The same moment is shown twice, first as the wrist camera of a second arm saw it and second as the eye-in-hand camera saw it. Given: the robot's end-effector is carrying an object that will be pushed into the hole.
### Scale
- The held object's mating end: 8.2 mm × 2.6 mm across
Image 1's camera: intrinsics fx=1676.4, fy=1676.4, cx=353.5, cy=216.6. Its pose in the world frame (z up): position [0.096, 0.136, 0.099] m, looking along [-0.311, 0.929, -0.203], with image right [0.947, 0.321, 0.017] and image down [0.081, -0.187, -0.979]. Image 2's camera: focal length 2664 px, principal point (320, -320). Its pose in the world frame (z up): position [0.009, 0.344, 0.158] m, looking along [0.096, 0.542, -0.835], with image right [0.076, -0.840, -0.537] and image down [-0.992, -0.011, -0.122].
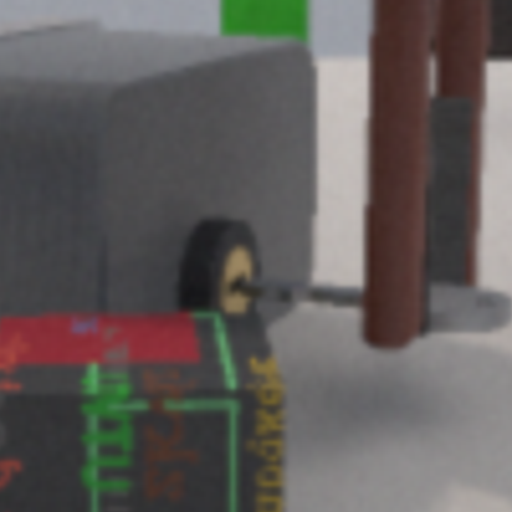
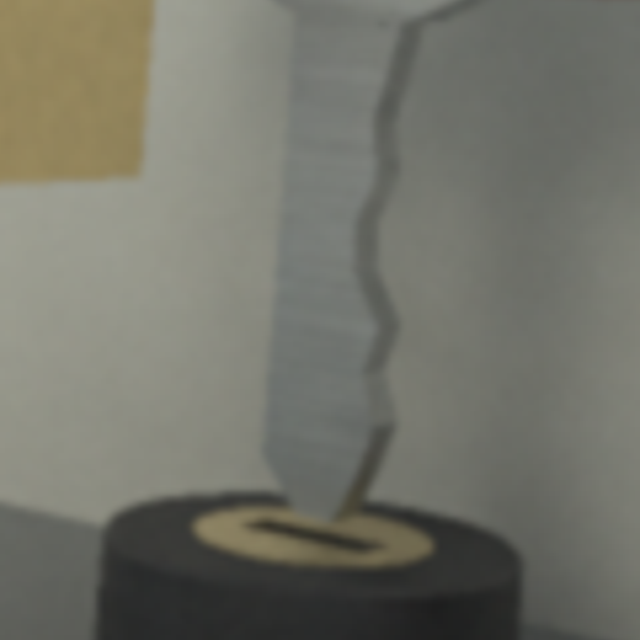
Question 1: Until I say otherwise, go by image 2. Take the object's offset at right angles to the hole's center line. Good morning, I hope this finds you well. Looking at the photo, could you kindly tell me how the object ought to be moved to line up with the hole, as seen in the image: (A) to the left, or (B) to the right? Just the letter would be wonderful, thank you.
A

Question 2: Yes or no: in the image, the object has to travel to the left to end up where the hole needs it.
Yes

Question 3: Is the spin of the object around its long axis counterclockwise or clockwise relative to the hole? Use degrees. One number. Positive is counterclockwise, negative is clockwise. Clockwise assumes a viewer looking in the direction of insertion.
-2.0

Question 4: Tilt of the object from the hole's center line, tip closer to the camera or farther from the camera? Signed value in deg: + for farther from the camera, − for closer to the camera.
0.0
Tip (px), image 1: (241, 287)
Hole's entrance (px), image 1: (236, 284)
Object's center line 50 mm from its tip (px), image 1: (492, 312)
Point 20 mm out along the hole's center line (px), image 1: (333, 294)
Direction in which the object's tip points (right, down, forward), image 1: [-0.95, -0.08, 0.31]
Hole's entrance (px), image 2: (313, 536)
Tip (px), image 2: (326, 516)
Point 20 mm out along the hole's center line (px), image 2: (338, 195)
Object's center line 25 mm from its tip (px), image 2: (357, 92)
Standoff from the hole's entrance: 1.2 mm
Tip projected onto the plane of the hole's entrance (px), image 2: (324, 537)
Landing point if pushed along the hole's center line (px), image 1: (235, 286)

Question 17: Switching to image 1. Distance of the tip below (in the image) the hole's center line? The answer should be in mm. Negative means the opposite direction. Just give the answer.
0.5
